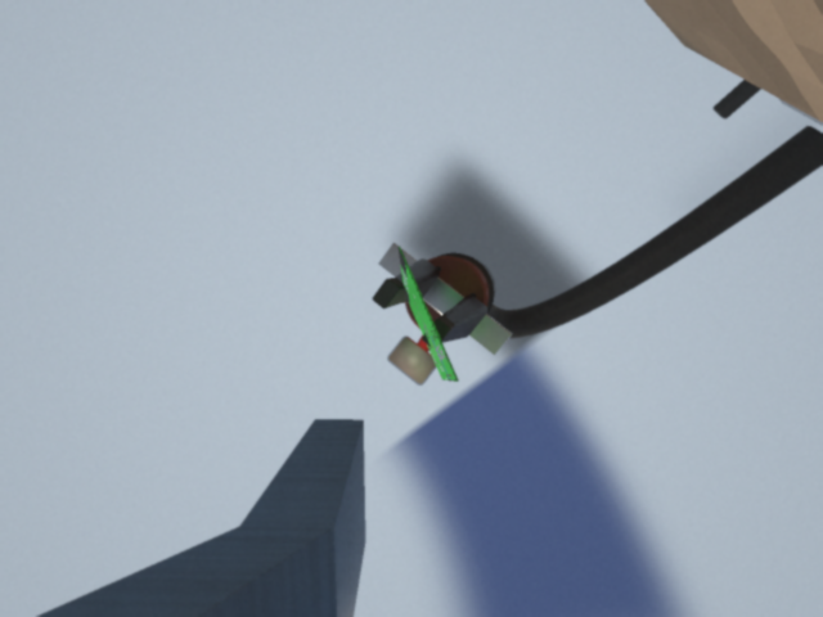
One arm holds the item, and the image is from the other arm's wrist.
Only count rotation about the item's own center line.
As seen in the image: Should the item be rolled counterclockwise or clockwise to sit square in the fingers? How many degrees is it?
28 degrees counterclockwise
